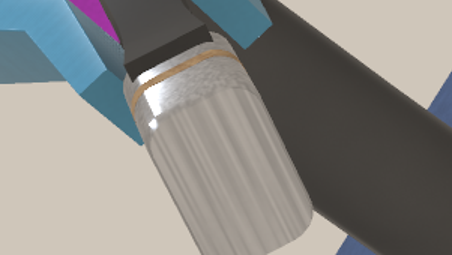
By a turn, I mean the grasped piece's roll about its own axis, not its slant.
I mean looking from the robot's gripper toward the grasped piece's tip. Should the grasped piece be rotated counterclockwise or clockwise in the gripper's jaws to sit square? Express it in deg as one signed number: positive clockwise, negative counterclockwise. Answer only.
18
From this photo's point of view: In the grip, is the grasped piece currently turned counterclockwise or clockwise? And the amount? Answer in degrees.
Clockwise, 18 degrees
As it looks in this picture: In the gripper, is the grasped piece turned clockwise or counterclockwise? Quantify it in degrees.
Clockwise, 18 degrees
